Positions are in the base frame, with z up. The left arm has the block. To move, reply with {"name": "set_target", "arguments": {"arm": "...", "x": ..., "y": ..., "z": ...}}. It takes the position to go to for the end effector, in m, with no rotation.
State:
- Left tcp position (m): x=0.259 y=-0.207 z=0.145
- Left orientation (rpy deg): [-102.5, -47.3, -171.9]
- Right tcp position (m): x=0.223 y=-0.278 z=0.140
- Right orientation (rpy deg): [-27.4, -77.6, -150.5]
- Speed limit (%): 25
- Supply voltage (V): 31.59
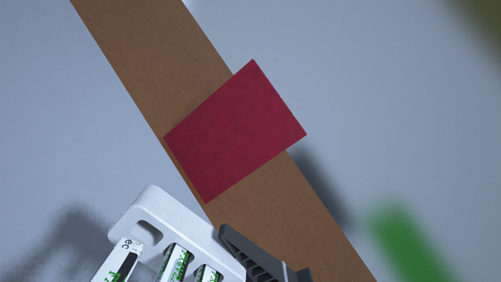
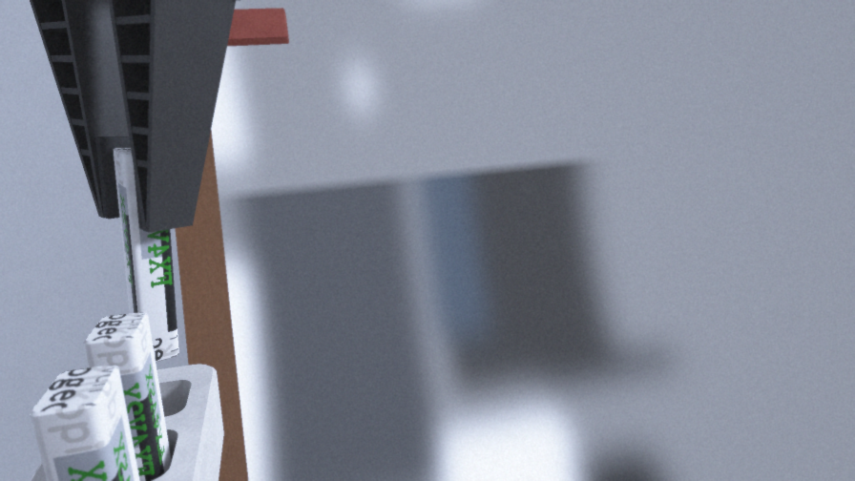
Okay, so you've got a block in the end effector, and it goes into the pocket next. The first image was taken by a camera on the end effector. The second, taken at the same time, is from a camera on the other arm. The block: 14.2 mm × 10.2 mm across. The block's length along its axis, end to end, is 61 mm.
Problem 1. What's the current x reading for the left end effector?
0.259 m
